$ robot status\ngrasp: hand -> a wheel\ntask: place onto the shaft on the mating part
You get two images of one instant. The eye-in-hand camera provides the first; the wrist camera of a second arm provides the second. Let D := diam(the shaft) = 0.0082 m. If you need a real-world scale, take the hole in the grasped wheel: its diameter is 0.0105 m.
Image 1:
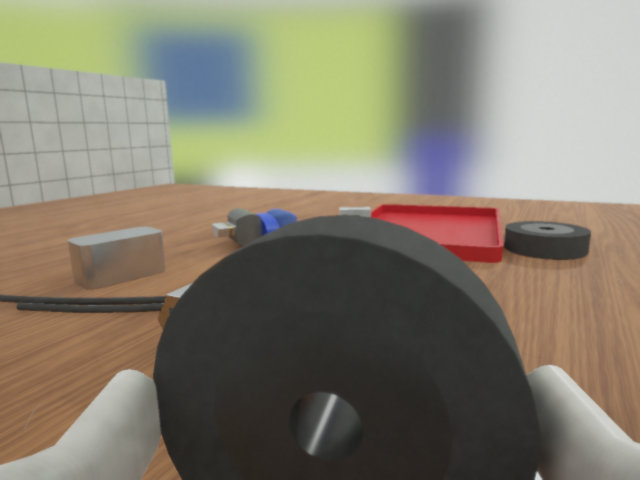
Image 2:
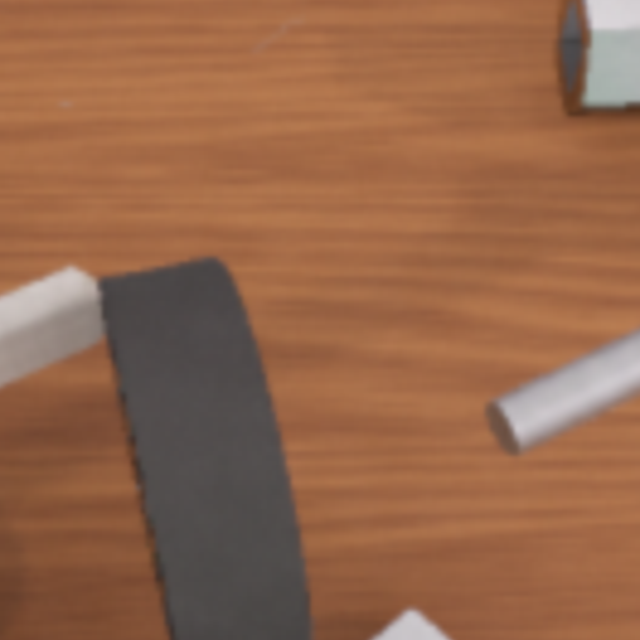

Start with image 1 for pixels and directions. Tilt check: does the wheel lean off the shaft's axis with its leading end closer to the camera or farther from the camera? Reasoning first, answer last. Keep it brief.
Leading end at (348, 371)
10 mm back along its center line: (334, 403)
If it were straight, that would be at (351, 405)
The difference has a component of 3.1 px closer to the camera
At about 5.98 px/mm, that's 3.1 / 5.98 = 0.5 mm
Its rear end leans asin(0.5 / 10) = 3° that way, so its leading end points farther from the camera
Final answer: Farther
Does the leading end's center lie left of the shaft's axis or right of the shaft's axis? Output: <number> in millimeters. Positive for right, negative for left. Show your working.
Leading end at (348, 371), shaft at (381, 315)
Gap along the axis ≈ 31.4 mm
Pushed straight on, it lands at (342, 303)
Its miss has a component of 36.4 px left
Scale that way ≈ 4.22 px/mm
Offset = 36.4 / 4.22 = 8.6 mm
Final answer: -8.6
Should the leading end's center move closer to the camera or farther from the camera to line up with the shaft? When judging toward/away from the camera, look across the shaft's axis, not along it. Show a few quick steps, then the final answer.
Image 1: leading end at (348, 371), shaft at (381, 315)
Image 2: leading end at (260, 463), shaft at (502, 429)
Let g be the gap along the axis, d the offset away from image 1's camera, and s the offset to the right in image 1
s ≈ -8.6 mm
In image 1 it looks 7.5 mm out along the axis: 0.4 g + 0.91 d + 0.09 s = 7.5
In image 2 it looks 29.4 mm out along the axis: 0.94 g + 0.31 d - 0.17 s = 29.4
Solving: g = 31.3 mm, d = -4.6 mm
Final answer: Farther
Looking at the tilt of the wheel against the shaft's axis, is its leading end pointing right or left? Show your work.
Leading end at (348, 371)
10 mm back along its center line: (334, 403)
If it were straight, that would be at (351, 405)
The difference has a component of 16.0 px left
At about 6.68 px/mm, that's 16.0 / 6.68 = 2.4 mm
Its rear end leans asin(2.4 / 10) = 14° that way, so its leading end points right
Final answer: Right
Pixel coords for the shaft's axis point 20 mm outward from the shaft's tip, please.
(393, 355)
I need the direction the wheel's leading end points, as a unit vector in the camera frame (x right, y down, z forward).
[0.26, -0.22, 0.94]
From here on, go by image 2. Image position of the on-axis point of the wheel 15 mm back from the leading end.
(145, 488)
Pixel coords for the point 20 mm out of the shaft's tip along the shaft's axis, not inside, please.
(371, 493)
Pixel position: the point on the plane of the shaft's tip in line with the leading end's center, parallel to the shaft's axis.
(468, 363)
